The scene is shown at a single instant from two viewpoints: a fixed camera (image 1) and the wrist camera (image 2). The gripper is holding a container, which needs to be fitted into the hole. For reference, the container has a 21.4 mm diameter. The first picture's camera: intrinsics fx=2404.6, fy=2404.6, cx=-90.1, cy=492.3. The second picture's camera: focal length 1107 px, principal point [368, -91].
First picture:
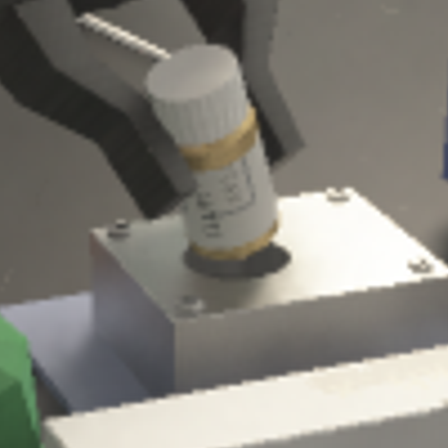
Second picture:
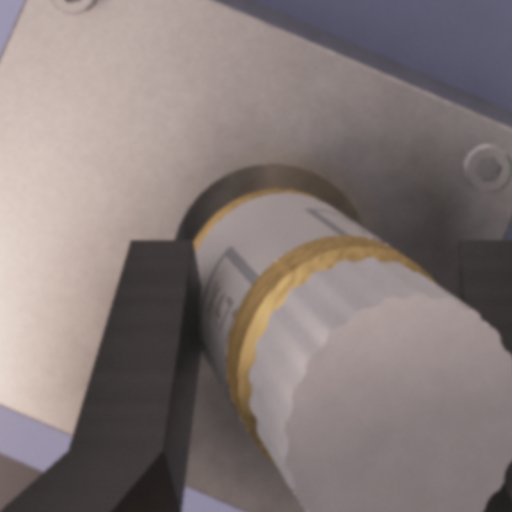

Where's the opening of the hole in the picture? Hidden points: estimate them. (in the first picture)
[236, 257]
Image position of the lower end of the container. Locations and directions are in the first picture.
[236, 235]
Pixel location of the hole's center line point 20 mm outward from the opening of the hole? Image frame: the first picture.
[236, 175]
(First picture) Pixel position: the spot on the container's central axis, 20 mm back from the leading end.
[216, 165]
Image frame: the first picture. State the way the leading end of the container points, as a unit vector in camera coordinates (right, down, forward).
[0.30, 0.71, 0.64]
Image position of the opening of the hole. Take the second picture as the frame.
[271, 265]
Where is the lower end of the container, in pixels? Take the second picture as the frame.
[268, 277]
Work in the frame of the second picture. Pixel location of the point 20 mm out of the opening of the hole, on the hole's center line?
[255, 318]
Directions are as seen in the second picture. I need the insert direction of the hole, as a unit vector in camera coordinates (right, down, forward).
[0.00, 0.04, 1.00]
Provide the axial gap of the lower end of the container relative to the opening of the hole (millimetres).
5.5
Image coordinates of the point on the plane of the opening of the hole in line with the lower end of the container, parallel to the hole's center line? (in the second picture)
[272, 264]
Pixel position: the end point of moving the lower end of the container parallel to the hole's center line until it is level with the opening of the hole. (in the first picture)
[236, 257]
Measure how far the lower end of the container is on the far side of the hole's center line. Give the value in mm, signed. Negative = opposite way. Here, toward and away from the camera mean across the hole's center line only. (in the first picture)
-0.1
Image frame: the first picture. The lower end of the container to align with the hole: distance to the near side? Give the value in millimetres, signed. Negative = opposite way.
-0.1
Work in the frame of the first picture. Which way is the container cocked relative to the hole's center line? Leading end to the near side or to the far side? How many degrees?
15° to the far side
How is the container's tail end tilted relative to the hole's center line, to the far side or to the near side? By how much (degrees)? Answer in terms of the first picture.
15° to the near side
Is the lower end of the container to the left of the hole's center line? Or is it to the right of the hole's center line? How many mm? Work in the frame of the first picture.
0.0 mm
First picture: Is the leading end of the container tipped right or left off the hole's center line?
Right
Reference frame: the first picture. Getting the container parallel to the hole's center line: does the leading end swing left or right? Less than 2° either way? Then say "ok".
Left
